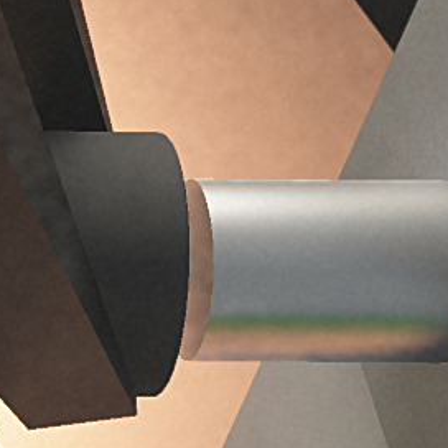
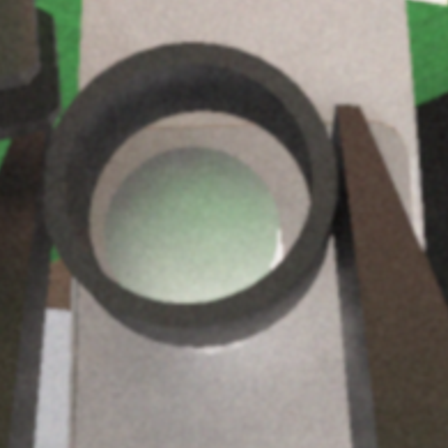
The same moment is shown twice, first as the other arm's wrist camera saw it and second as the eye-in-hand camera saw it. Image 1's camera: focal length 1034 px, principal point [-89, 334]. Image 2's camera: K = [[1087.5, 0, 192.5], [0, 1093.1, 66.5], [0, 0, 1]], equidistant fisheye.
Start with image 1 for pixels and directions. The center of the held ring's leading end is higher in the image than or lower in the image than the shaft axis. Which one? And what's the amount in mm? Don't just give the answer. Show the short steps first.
Leading end at [154, 266], shaft at [187, 270]
Gap along the axis ≈ 4.1 mm
Pushed straight on, it lands at [183, 266]
Its miss has a component of 4.2 px toward the top of the picture
Scale that way ≈ 7.17 px/mm
Offset = 4.2 / 7.17 = 0.6 mm
=> Higher, 0.6 mm

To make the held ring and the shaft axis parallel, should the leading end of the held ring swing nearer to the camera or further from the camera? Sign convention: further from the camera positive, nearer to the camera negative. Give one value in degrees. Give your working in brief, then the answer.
If it were straight, the held ring would be seen about 77° from end-on
It's seen about 77° from end-on
Its tail end leans 77 - 77 = 0°
=> 0

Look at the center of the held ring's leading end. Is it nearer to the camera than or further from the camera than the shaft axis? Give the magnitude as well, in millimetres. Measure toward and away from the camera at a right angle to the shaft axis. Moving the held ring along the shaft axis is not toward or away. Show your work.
Image 1: leading end at [154, 266], shaft at [187, 270]
Image 2: leading end at [199, 216], shaft at [191, 230]
Let g be the gap along the axis, d the offset away from image 1's camera, and s the offset downward in image 1
s ≈ -0.6 mm
In image 1 it looks 4.4 mm out along the axis: 0.97 g + 0.26 d = 4.4
In image 2 it looks 1.8 mm across the axis (right is positive): 0.88 d - 0.47 s = 1.8
Solving: g = 4.1 mm, d = 1.7 mm
=> Further, 1.7 mm
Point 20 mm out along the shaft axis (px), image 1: [43, 269]
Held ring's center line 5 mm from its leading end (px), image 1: [118, 265]
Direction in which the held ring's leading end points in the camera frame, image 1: [1.00, 0.01, 0.00]
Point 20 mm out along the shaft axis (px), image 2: [176, 190]
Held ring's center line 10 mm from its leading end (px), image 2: [193, 196]
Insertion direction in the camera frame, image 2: [0.09, 0.39, 0.92]
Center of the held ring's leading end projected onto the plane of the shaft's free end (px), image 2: [202, 224]

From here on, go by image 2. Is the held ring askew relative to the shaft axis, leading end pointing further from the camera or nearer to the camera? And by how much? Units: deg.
0 deg
